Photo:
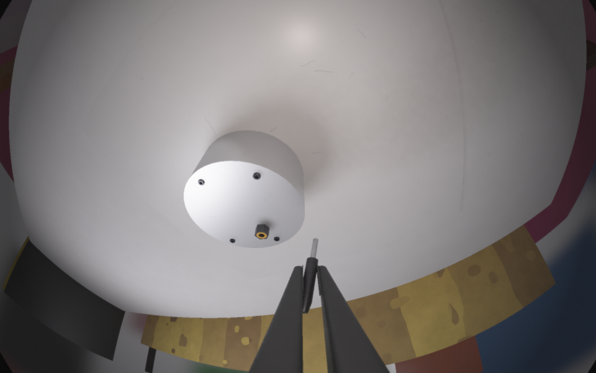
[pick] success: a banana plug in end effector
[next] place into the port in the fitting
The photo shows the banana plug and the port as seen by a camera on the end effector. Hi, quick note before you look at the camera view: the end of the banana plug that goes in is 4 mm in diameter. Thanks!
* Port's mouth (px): [261, 235]
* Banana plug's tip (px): [315, 239]
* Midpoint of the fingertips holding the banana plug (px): [310, 268]
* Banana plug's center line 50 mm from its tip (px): [305, 303]
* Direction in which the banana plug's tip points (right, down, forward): [0.17, -0.65, 0.74]
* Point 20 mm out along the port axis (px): [258, 258]
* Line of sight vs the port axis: 54°
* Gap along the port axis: 3 mm
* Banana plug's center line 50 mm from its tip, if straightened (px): [320, 304]
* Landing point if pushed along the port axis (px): [315, 236]

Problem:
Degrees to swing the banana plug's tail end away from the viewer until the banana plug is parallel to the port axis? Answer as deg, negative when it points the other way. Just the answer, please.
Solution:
-1

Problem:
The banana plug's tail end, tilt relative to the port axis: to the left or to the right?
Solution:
Left

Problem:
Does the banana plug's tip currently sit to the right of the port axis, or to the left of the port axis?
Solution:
Right
